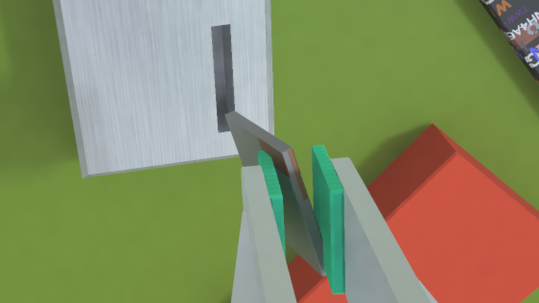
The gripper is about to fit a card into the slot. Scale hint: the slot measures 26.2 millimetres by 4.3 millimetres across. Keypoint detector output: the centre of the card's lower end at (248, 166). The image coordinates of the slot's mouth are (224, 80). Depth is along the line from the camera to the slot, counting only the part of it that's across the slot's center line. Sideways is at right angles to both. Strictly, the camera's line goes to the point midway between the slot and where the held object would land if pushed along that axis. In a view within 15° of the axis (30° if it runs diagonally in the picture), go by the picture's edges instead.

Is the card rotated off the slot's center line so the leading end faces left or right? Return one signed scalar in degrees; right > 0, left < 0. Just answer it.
-11

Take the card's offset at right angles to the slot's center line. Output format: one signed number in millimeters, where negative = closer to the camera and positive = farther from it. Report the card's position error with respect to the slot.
4.6

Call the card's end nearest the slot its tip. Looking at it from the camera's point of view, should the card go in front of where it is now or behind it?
front

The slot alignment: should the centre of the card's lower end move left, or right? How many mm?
2.1 mm right

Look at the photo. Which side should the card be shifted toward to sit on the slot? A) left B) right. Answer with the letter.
B

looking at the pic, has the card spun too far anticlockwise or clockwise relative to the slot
anticlockwise

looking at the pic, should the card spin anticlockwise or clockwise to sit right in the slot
clockwise

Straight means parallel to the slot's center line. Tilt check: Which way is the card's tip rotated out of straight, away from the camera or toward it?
The tip is rotated 11° away from the camera.

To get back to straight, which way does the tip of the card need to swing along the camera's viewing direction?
Toward the camera

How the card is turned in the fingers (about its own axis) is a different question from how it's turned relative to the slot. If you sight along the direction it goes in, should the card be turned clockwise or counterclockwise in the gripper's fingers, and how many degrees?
Clockwise, 15 degrees

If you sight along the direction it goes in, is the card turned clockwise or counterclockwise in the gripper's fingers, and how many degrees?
Counterclockwise, 15 degrees

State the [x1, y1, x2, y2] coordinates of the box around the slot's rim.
[210, 23, 236, 132]

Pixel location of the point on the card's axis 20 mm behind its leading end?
(283, 194)

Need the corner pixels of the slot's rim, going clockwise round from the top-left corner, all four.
(210, 26), (230, 23), (236, 130), (218, 132)

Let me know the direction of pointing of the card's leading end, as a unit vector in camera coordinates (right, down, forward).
[-0.21, -0.31, 0.93]

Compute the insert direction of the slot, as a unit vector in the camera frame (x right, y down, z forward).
[-0.10, -0.54, 0.84]

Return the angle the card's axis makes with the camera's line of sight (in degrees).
23

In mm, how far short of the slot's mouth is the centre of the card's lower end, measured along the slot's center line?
31.4 mm

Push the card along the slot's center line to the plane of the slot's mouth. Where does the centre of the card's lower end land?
(222, 101)
